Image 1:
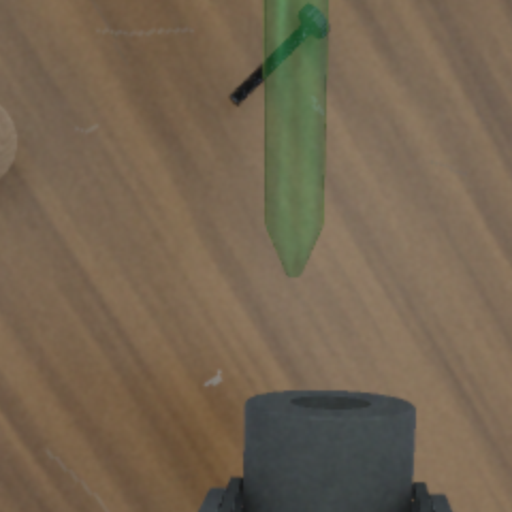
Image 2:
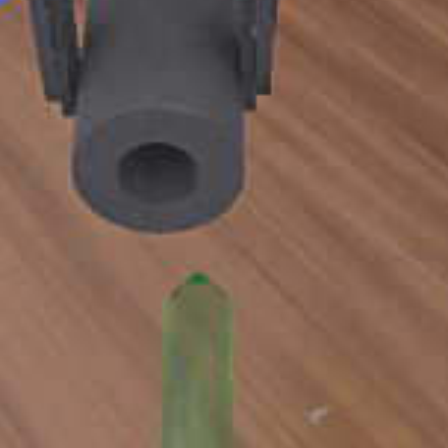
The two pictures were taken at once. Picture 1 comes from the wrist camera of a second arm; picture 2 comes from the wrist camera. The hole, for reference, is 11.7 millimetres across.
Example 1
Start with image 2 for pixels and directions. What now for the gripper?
Tilt the held object's tail end 15° farther from the camera, pivoting on its tip. Shift the held object 6.0 mm left and 1.7 mm closer to the camera. Then slide it straight in.
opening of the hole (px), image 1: (330,402)
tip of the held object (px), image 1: (293,275)
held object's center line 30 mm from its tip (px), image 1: (295,54)
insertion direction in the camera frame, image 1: [-0.03, 0.99, 0.14]
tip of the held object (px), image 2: (199,278)
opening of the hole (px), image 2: (157,174)
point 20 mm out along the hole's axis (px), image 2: (153,280)
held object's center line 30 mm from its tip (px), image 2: (196,421)
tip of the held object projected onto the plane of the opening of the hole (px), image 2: (200,183)
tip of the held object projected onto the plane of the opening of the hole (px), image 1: (290,398)
